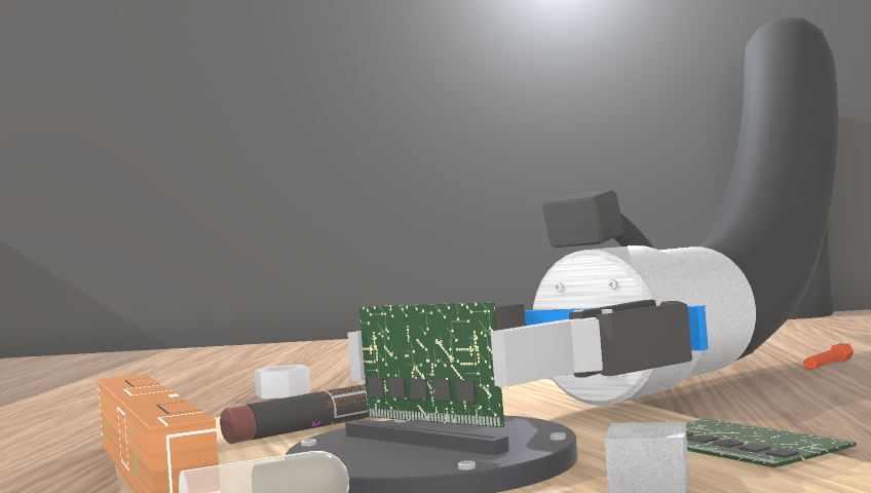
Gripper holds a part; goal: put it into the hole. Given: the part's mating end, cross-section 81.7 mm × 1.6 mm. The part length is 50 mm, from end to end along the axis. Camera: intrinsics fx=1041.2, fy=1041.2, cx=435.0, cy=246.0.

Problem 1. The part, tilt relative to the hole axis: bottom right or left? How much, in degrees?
1 degree right
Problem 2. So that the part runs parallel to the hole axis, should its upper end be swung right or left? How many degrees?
1 degree right
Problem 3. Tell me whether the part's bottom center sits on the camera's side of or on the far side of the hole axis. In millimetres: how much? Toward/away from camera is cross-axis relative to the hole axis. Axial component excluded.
Unclear from this view: somewhere between 7.0 mm to the camera's side and 4.0 mm to the far side. A closer look or another angle would help.
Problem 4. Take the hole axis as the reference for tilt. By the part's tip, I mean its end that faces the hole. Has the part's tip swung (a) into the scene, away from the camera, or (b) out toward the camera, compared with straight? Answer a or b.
b
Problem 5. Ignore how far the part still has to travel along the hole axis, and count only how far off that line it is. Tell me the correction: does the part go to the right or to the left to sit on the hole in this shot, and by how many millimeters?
To the left, 4.6 millimeters
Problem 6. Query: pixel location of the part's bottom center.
(432, 421)
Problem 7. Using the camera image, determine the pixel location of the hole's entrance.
(421, 429)
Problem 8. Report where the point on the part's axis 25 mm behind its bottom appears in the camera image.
(427, 363)
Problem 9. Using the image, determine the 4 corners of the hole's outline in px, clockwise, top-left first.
(358, 422), (361, 421), (493, 436), (489, 437)
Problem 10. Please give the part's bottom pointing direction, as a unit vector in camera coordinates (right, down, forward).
[0.08, 1.00, -0.01]
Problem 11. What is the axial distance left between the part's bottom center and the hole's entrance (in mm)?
3.7
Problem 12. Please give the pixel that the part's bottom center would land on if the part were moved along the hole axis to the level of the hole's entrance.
(432, 430)
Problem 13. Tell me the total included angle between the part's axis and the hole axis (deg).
2
